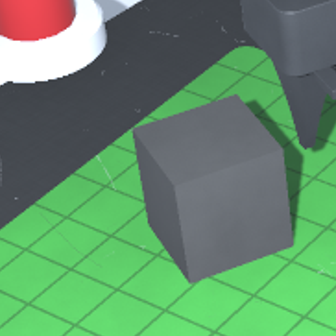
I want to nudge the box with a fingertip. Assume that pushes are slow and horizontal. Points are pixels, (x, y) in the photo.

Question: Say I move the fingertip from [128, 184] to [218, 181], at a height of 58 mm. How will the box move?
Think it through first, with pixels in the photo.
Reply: In the photo, it goes mostly right.
The center of mass is at [213, 187]. Projected to the push's height, it's at [208, 154].
The push's line passes below the center of mass.
Pushing right, below the center of mass, turns it counterclockwise.
Answer: It slides, and turns counterclockwise by about 30° (seen from above).
